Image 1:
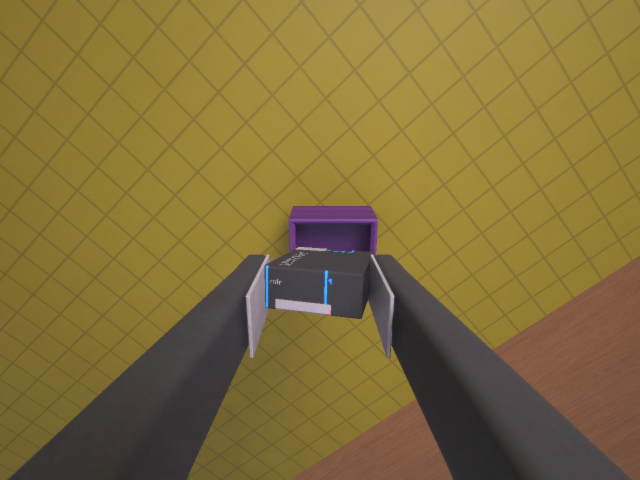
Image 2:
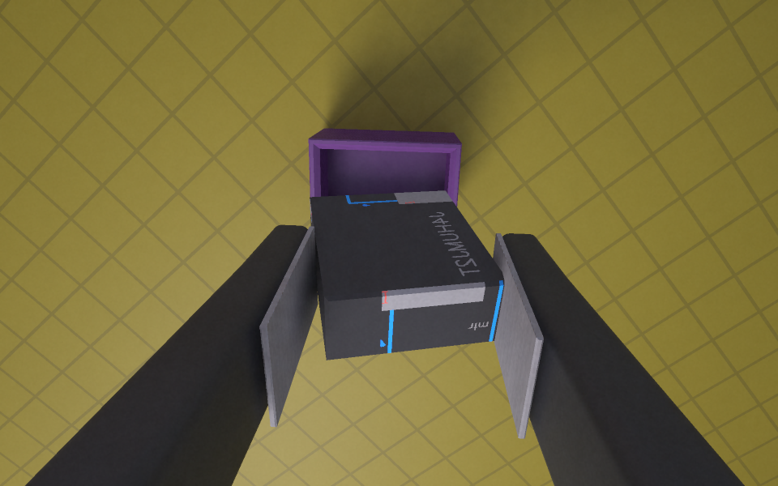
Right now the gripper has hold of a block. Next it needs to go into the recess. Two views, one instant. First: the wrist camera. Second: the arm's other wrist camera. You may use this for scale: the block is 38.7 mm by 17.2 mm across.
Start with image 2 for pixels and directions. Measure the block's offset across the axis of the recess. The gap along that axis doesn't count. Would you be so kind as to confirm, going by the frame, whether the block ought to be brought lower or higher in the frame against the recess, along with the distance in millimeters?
Higher, 2.0 mm
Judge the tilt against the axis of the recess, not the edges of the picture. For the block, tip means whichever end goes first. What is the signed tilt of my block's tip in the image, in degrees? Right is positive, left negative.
-14°
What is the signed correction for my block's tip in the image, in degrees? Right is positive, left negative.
14°
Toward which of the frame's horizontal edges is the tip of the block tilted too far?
Toward the top edge
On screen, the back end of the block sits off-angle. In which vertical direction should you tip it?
Up
